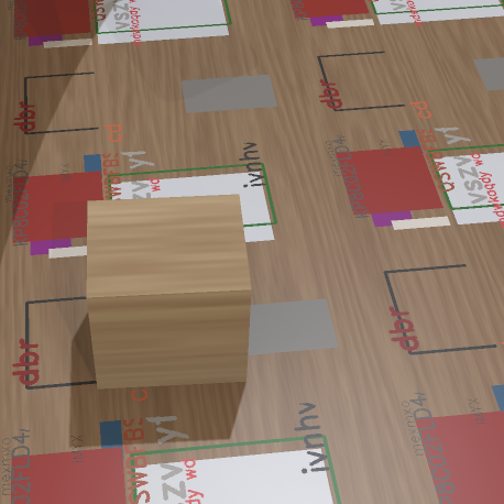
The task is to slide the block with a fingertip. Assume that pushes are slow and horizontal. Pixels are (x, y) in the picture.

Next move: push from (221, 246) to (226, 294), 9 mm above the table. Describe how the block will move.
It slides, and turns clockwise by about 20° (seen from above).
